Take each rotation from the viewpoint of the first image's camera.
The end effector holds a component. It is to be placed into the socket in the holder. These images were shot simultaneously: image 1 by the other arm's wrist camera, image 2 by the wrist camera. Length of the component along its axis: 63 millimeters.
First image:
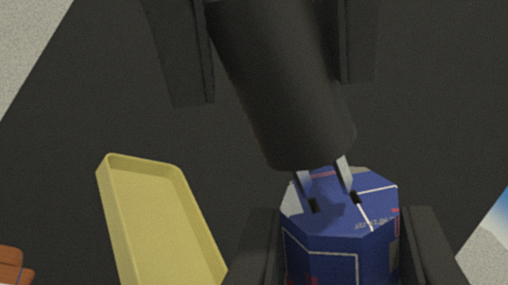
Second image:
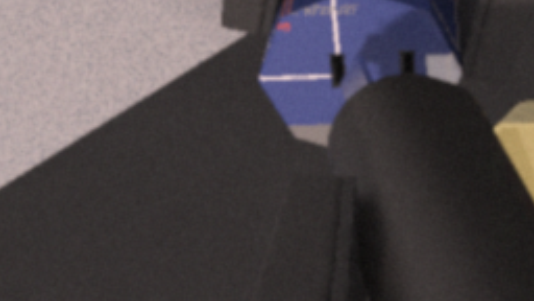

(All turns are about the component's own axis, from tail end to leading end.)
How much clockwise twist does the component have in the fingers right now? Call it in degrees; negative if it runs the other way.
30
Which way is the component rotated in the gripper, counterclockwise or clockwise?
Clockwise
